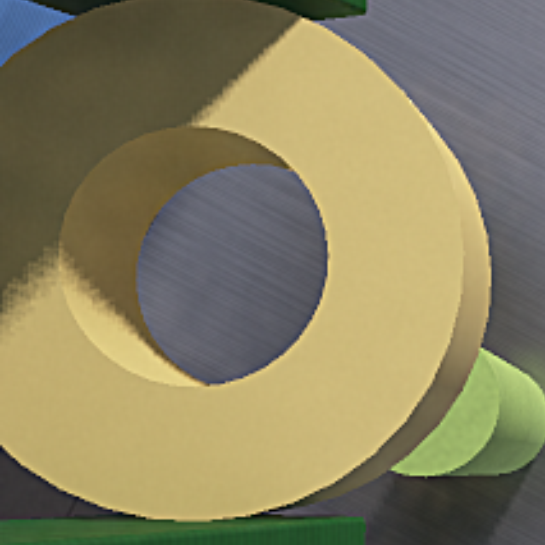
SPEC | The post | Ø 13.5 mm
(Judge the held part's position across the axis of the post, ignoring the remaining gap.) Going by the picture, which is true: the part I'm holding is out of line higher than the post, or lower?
higher
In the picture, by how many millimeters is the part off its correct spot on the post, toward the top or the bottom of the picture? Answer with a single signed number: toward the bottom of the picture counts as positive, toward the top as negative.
-7.9 mm
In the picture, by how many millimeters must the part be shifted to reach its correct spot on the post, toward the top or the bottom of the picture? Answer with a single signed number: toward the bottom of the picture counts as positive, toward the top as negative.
+7.9 mm
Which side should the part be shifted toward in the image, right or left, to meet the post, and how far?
Right, 8.3 mm
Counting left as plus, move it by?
-8.3 mm
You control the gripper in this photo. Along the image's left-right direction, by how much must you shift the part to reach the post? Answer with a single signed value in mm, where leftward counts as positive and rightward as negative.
-8.3 mm
